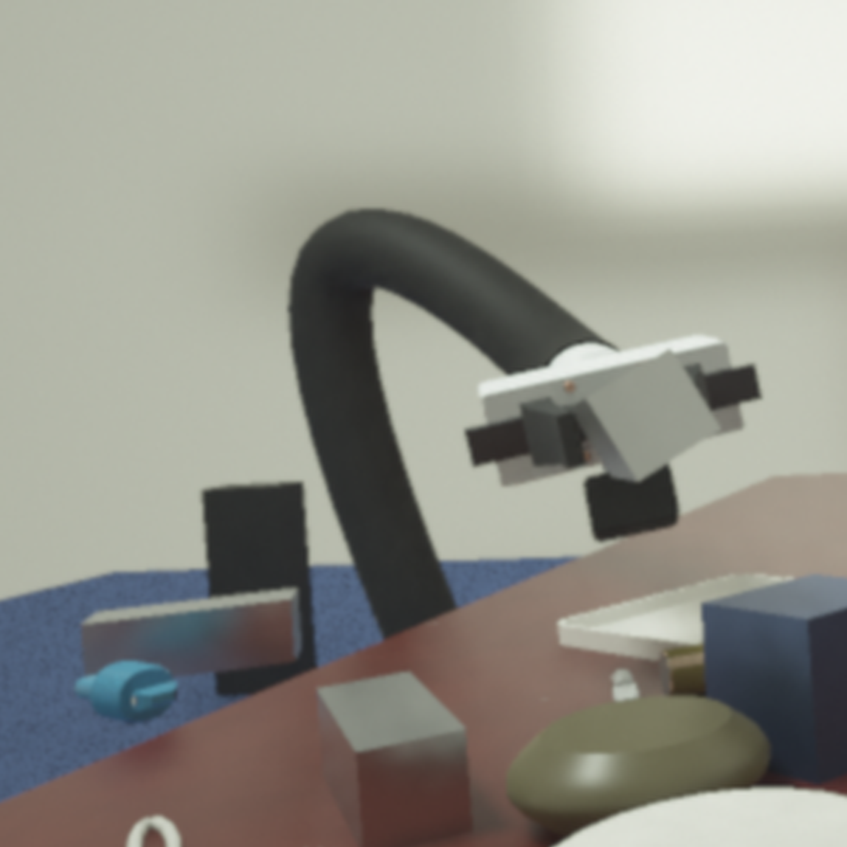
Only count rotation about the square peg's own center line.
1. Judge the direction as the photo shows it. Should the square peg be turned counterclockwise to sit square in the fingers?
No
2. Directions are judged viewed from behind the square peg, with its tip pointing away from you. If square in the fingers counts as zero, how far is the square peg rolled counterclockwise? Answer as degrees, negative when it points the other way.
-18
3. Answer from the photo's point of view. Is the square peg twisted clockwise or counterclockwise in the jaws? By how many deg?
Counterclockwise, 18°
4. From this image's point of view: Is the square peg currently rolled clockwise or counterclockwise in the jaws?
Counterclockwise
